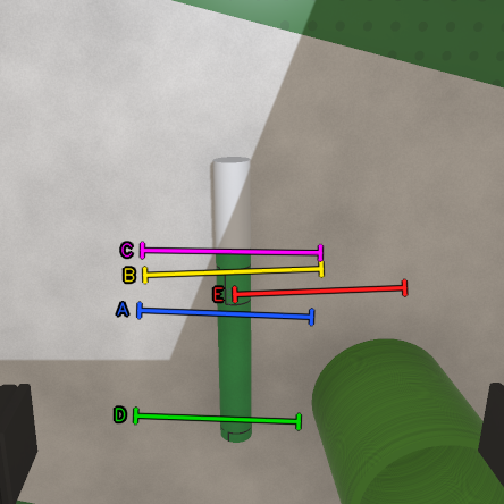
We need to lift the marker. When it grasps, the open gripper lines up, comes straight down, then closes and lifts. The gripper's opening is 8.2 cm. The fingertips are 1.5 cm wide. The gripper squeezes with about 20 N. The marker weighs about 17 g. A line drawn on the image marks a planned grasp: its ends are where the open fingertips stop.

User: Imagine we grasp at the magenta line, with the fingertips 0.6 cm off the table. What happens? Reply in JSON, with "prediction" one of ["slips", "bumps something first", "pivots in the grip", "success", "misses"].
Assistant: {"prediction": "success"}
